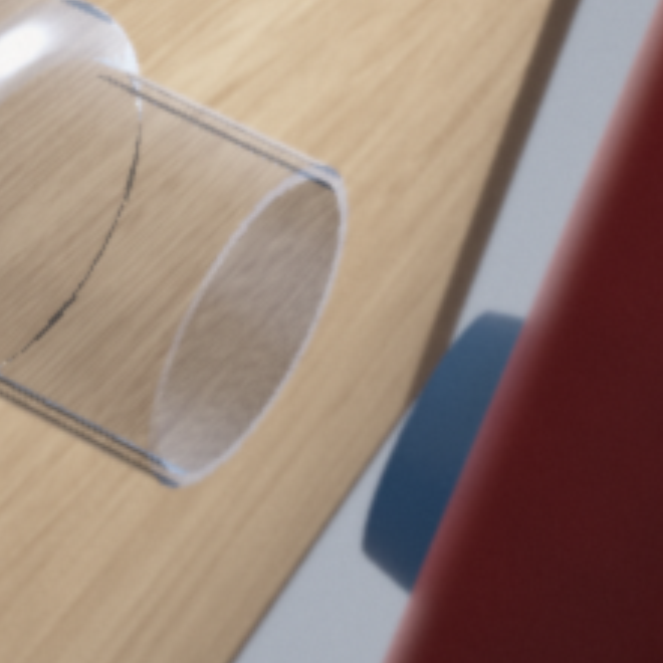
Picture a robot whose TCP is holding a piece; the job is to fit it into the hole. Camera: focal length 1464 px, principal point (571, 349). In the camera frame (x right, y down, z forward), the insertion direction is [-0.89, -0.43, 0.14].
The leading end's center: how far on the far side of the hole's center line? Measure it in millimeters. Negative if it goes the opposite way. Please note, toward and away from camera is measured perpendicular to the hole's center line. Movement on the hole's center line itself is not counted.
-5

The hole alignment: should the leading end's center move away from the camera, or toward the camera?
Away

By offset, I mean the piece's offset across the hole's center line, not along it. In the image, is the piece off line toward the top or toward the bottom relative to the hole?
Toward the bottom

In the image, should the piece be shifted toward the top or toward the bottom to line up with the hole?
Toward the top
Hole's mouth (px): (255, 328)
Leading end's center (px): (432, 434)
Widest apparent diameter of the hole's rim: 327 px
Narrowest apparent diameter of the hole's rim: 112 px
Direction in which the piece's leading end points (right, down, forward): [-0.89, -0.43, 0.14]

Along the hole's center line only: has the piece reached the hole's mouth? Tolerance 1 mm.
No
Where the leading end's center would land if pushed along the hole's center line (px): (232, 333)
